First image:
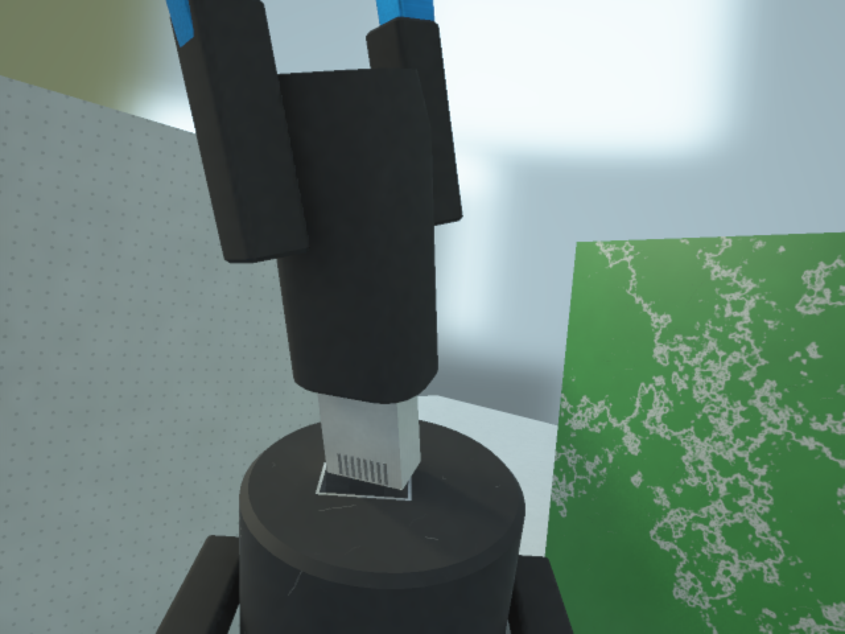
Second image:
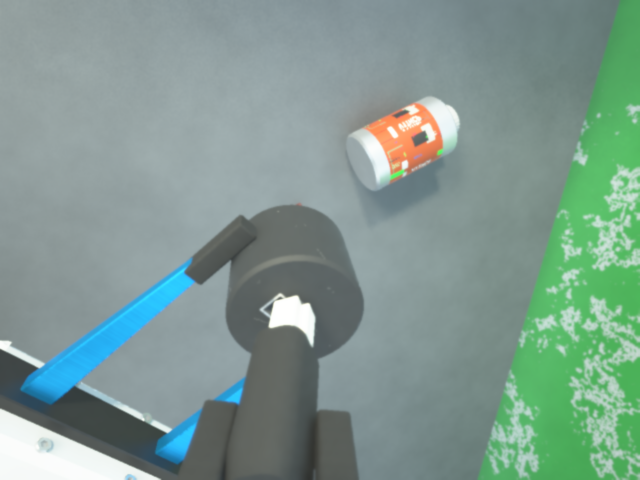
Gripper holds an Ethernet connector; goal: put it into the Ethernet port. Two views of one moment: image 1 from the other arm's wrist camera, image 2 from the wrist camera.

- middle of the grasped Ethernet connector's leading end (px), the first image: (374, 468)
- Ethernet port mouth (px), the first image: (365, 481)
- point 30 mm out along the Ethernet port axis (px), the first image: (380, 271)
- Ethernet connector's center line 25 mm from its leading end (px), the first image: (360, 304)
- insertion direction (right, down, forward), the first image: [-0.09, 0.95, 0.28]
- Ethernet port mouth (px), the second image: (285, 314)
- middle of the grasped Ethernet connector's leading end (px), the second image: (293, 314)
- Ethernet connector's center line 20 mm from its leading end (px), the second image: (285, 367)
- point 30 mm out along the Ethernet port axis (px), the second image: (292, 402)
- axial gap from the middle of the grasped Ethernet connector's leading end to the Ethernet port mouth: 1 mm
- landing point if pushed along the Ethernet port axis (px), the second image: (293, 312)
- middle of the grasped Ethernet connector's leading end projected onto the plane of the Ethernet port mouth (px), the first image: (374, 474)
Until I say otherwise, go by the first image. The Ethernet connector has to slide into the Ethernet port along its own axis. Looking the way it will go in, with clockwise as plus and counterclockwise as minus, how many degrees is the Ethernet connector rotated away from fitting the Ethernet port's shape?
+22°
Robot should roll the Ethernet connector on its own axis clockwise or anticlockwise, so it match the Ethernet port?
anticlockwise
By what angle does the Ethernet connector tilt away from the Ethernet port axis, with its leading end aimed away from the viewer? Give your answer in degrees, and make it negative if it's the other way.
+5
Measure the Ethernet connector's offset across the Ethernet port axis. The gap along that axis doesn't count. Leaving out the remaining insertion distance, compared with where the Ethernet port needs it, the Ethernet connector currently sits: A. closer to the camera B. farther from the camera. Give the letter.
B
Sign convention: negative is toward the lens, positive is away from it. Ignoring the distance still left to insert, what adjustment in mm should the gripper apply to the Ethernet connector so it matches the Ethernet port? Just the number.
-2
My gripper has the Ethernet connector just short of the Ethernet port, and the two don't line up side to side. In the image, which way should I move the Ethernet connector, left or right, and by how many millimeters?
Left, 1 mm
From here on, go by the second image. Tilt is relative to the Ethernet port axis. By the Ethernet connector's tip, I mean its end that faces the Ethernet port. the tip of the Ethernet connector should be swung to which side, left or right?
left
